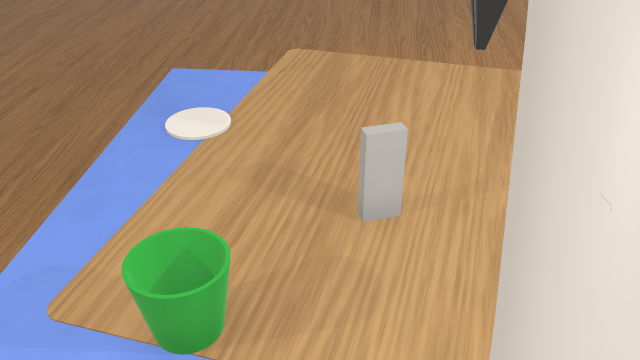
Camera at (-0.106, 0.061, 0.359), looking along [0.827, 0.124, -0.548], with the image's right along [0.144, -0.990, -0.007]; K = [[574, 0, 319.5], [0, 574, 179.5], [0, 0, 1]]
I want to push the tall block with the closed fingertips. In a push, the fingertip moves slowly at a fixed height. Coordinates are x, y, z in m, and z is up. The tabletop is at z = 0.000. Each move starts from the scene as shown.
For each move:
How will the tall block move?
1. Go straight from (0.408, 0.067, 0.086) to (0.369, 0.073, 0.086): It starts to tip over.
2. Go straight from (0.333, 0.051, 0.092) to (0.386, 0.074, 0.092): It starts to tip over.
